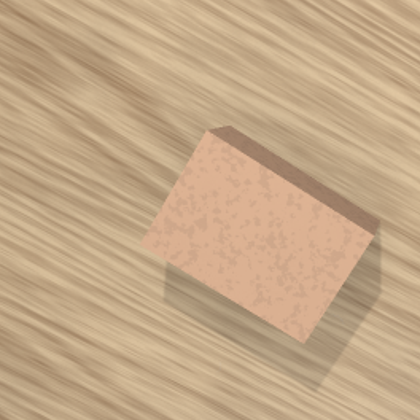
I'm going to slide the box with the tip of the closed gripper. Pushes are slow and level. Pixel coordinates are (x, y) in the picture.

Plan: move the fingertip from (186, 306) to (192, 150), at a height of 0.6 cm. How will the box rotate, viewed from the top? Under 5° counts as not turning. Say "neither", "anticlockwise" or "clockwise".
clockwise
